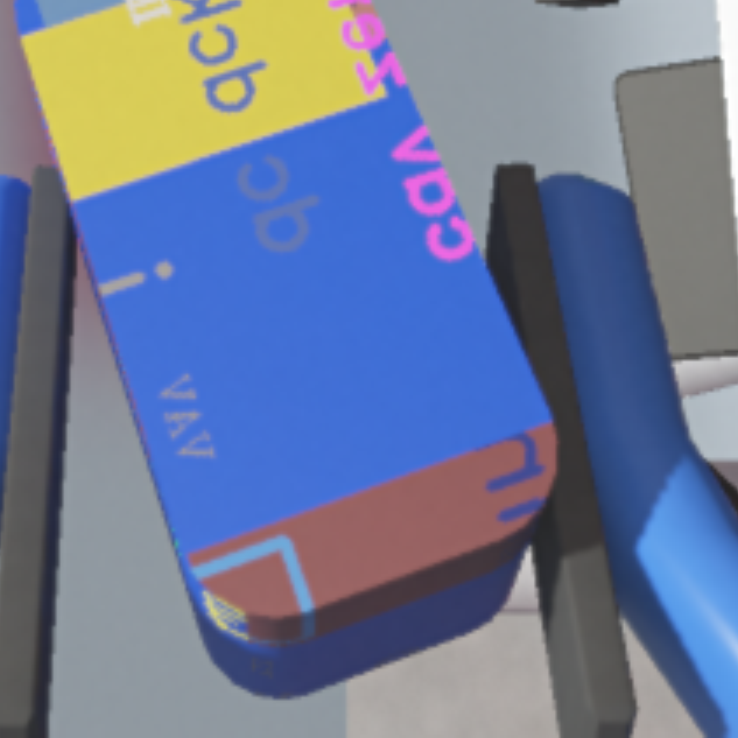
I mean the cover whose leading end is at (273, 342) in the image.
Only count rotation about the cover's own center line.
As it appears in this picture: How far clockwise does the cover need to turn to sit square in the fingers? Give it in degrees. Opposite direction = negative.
18
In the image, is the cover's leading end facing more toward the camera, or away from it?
Away
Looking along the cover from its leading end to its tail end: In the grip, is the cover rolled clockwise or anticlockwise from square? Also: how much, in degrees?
18° clockwise
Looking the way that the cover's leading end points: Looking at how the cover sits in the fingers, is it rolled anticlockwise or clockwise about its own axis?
Anticlockwise
